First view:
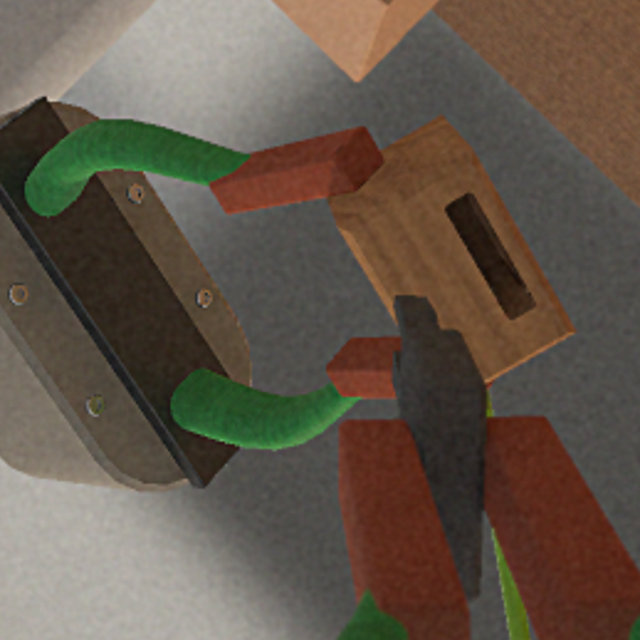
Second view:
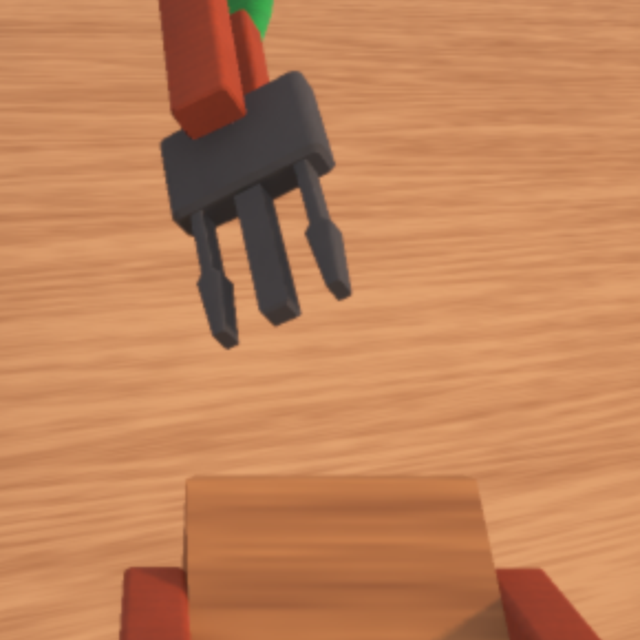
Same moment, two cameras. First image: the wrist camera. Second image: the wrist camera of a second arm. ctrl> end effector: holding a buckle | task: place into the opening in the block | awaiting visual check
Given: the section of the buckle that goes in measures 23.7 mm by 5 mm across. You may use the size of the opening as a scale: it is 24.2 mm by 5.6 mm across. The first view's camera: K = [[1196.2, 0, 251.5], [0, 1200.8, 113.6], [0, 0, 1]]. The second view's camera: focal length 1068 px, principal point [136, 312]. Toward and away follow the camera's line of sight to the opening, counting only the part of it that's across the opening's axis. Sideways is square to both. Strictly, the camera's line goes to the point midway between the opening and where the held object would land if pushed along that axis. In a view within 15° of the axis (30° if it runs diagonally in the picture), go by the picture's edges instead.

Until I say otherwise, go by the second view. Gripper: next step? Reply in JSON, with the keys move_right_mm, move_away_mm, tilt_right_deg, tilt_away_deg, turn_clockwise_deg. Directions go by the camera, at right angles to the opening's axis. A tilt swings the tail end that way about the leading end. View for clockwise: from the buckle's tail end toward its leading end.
{"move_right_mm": 0.3, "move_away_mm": 19.9, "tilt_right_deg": 6, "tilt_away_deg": 2, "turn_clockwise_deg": -31}
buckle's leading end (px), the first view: [408, 365]
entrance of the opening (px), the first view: [490, 257]
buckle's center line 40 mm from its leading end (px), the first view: [446, 483]
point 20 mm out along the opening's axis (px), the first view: [522, 301]
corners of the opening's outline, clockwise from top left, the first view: [442, 207], [471, 190], [538, 306], [509, 322]
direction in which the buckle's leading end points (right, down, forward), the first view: [0.02, -0.13, 0.99]
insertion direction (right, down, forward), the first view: [-0.05, -0.22, 0.97]
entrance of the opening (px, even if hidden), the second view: [303, 534]
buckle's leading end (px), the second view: [281, 315]
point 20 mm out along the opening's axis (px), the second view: [292, 419]
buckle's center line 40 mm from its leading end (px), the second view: [237, 128]
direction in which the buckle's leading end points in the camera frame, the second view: [0.11, 0.80, -0.59]
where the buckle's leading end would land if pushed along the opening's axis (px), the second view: [295, 469]
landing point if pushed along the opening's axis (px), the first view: [381, 300]
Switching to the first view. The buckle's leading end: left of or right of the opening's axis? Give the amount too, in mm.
left, 19.7 mm
